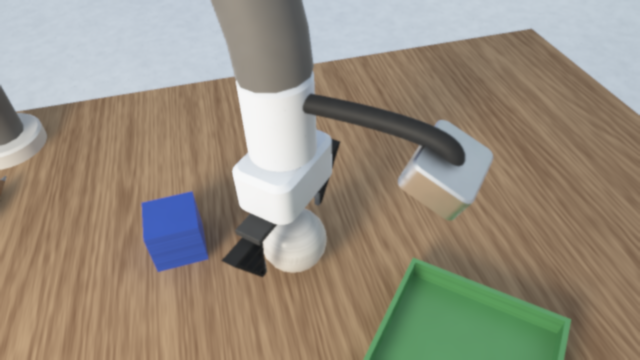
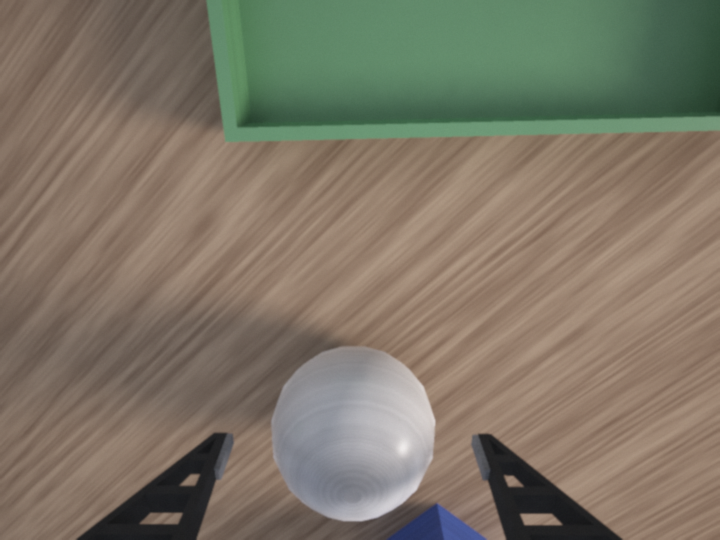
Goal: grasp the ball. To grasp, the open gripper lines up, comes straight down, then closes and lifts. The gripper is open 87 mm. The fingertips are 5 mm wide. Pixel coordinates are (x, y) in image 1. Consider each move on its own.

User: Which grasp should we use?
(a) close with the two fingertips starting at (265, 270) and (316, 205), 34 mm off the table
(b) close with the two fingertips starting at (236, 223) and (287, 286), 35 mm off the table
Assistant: (a)

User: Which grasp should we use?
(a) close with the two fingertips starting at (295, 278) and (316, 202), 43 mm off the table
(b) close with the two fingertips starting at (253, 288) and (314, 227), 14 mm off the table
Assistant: (b)

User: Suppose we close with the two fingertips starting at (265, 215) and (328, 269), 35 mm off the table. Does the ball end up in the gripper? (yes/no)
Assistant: yes
